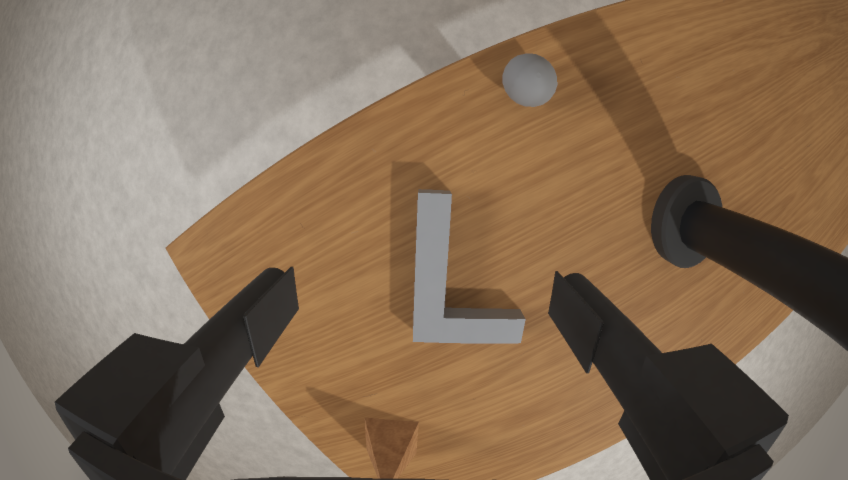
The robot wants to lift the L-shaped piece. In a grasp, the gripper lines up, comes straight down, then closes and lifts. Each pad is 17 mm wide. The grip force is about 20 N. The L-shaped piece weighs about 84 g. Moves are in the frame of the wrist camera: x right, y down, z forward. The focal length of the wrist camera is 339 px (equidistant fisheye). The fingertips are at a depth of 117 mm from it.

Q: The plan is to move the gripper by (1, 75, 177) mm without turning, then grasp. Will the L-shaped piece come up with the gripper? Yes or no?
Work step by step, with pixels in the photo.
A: Open fingertips: (372, 342) and (476, 344)
Their height above the table: 9 mm
Way in: a finger hits the L-shaped piece at (479, 342).
Answer: No
